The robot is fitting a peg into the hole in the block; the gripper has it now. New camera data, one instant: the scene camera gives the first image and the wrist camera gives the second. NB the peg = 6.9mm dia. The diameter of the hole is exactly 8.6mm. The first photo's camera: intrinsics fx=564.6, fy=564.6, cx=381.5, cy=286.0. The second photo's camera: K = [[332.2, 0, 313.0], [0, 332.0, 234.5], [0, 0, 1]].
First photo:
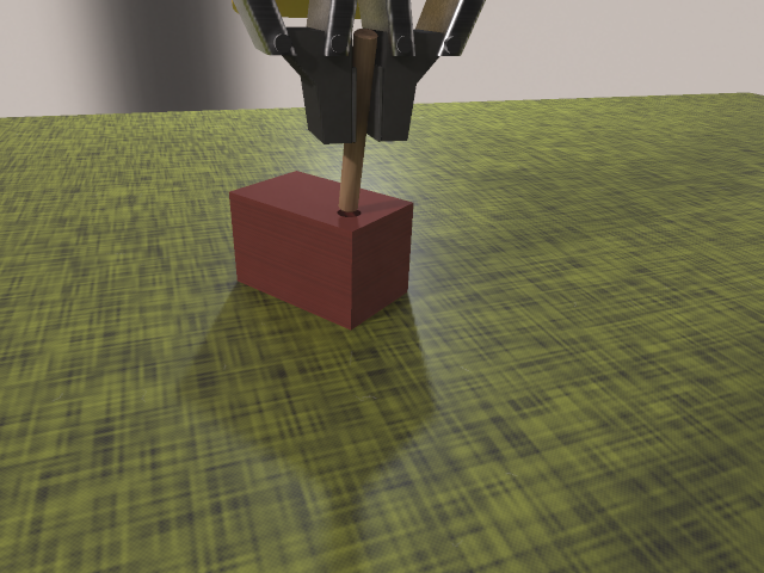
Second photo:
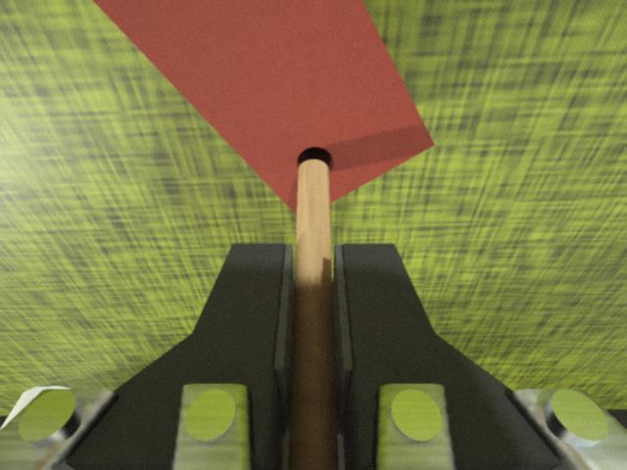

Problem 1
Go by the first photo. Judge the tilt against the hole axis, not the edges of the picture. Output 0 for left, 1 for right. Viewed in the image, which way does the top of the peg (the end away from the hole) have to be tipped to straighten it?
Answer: 0
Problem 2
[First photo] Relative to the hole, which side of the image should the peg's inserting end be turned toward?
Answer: Right
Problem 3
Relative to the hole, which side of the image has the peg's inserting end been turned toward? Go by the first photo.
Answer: Left
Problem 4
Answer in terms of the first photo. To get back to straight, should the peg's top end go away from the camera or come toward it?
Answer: Away
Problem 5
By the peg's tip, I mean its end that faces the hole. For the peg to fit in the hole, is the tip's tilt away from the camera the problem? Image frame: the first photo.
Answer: Yes
